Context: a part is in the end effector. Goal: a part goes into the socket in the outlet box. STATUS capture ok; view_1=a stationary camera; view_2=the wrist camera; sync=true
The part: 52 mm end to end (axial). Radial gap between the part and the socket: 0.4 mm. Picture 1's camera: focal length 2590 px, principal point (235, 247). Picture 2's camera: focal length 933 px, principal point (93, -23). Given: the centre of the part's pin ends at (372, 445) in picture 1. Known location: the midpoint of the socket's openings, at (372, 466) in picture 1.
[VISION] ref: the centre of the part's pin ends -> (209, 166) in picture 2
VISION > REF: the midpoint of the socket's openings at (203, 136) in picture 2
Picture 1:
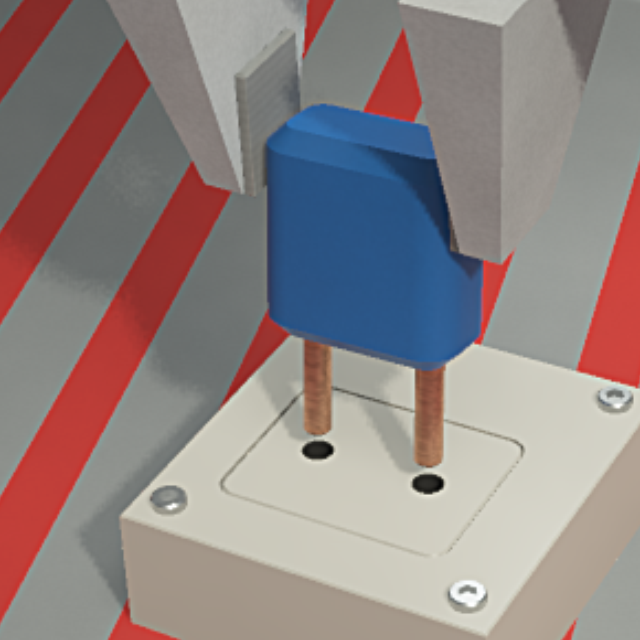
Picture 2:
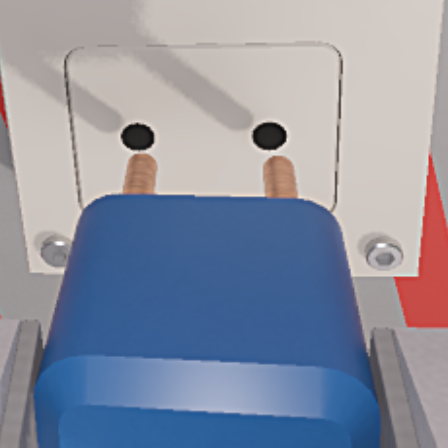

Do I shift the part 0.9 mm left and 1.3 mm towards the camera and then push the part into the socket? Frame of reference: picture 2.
Not yet. Tilt the part's back end 8° away from the camera, pivoting on its tip. Then make that move, and slide it straight in.
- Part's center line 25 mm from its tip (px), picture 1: (374, 297)
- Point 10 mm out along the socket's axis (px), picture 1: (370, 414)
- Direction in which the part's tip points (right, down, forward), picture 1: [0.01, 0.90, 0.43]
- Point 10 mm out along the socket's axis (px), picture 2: (203, 180)
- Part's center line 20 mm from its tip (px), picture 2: (207, 249)
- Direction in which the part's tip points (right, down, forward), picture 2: [0.13, -0.32, 0.94]
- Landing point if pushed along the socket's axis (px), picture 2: (209, 144)
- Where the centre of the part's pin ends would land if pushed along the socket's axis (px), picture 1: (373, 473)
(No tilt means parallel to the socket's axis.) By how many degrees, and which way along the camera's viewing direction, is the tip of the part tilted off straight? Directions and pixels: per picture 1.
8° toward the camera
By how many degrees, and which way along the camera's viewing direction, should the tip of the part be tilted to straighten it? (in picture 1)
8° away from the camera
